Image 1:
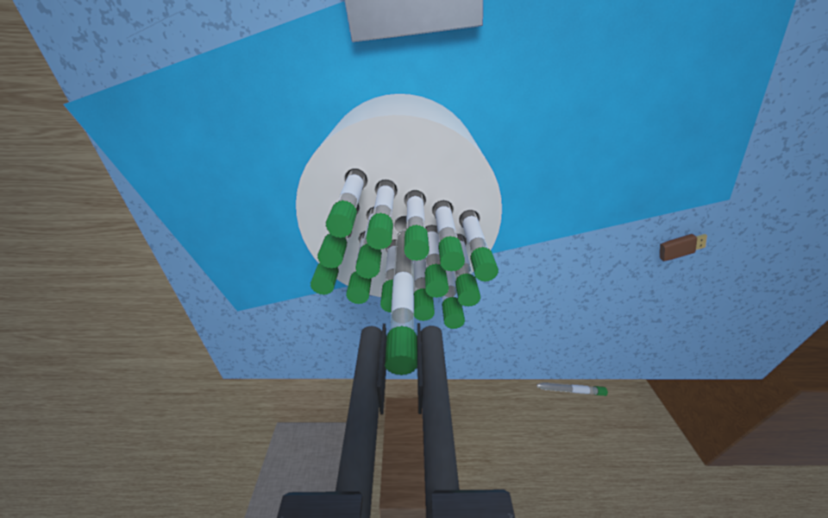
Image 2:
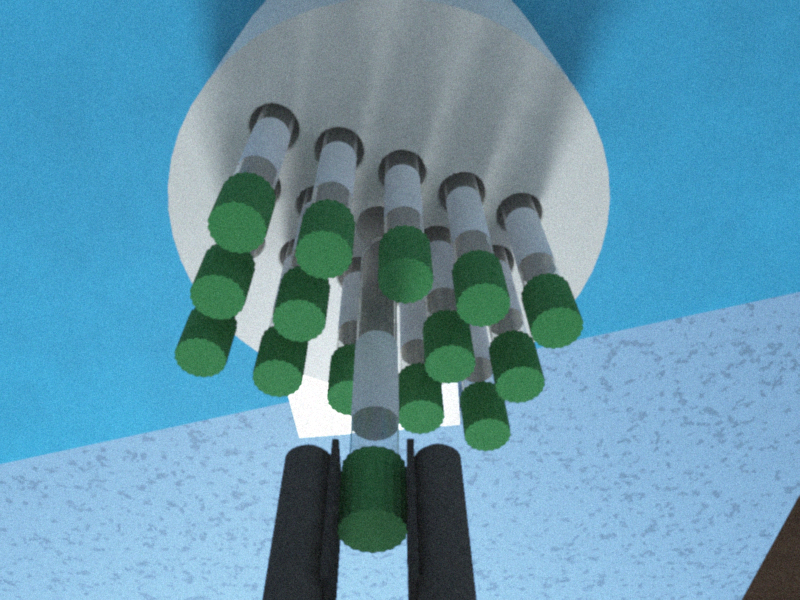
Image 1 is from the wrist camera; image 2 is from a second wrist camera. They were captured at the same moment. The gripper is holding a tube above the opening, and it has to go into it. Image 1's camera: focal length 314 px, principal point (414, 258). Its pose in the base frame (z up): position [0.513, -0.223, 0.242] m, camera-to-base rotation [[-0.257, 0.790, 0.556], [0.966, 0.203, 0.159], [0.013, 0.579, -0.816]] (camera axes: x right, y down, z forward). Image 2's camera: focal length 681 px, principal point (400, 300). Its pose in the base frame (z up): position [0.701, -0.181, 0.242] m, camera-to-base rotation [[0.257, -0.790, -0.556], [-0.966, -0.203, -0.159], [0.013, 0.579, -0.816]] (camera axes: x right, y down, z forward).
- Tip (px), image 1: (404, 230)
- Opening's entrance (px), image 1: (404, 225)
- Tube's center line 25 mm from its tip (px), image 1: (403, 253)
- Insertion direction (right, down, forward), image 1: [-0.01, -0.58, 0.82]
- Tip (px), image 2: (379, 240)
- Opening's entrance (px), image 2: (379, 227)
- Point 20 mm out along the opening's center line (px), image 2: (378, 264)
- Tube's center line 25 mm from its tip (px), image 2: (378, 290)
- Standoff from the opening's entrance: 6.6 mm
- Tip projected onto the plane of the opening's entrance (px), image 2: (379, 228)
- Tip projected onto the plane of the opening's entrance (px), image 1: (404, 224)
